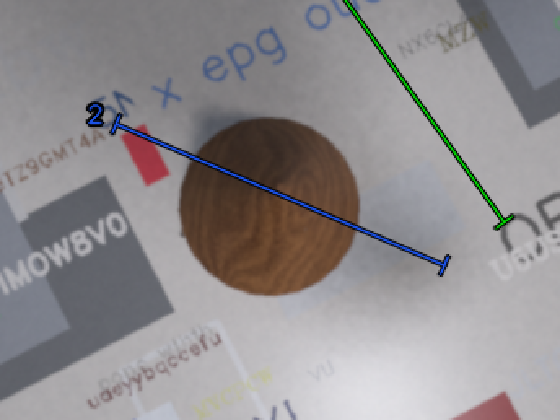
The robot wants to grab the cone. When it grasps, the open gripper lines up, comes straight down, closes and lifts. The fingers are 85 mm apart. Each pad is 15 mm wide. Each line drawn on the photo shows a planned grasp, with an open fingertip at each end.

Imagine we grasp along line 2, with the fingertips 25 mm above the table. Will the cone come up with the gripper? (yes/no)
no
